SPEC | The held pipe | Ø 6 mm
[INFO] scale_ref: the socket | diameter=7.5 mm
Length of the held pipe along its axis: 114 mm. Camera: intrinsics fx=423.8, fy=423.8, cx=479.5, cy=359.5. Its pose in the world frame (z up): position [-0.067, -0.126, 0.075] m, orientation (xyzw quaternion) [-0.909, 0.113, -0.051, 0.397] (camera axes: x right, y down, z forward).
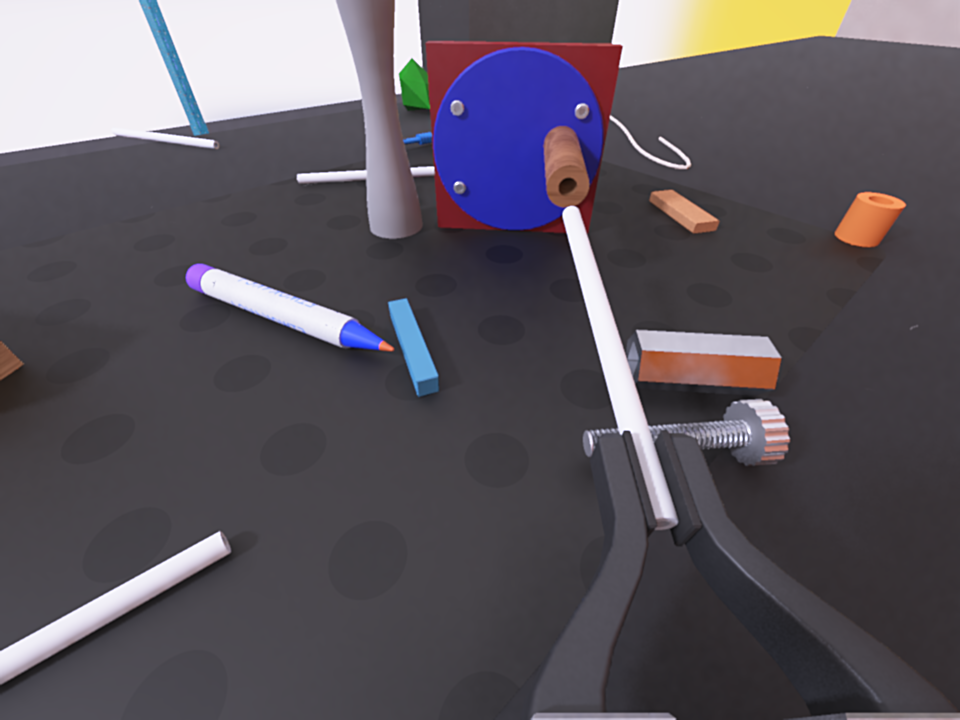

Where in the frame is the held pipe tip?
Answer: [571, 214]
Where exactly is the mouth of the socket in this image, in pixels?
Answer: [567, 187]
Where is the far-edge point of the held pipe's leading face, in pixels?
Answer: [572, 221]
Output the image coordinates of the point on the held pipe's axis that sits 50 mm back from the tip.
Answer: [596, 301]
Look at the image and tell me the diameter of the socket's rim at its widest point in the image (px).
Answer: 20 px
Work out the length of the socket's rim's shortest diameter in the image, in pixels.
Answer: 18 px
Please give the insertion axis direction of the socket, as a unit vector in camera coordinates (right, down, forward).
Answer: [0.09, -0.68, 0.73]
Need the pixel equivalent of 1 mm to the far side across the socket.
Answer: 2.5
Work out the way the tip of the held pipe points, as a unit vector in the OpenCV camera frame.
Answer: [0.00, -0.73, 0.68]
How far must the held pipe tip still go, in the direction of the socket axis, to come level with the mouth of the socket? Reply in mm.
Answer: 20.1 mm
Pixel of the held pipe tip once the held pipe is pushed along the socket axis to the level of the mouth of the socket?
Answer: [567, 193]
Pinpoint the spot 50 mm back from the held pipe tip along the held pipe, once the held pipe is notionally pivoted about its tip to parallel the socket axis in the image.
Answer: [583, 289]
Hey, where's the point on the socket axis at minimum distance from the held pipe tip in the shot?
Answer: [571, 207]
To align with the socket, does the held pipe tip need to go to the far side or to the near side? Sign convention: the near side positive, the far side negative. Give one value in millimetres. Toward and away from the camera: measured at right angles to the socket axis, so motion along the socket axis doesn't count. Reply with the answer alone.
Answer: 2.3
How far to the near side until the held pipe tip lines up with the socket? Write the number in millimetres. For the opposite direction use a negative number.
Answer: 2.3
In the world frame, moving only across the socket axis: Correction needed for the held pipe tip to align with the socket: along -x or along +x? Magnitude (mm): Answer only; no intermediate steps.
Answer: -x, 0.3 mm
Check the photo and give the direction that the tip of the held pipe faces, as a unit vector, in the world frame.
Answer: [0.24, 0.97, 0.08]
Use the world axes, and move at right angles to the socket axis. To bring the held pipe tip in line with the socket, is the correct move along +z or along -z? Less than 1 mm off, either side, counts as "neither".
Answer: +z
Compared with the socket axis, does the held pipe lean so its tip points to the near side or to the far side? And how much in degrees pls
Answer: Near side, 6 degrees
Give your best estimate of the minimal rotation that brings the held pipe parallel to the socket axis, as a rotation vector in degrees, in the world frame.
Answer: [-4, 1, -5]
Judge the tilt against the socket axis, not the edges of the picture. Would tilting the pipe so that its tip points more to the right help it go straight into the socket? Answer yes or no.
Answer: yes
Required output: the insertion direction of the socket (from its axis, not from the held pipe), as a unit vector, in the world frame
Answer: [0.33, 0.94, 0.00]
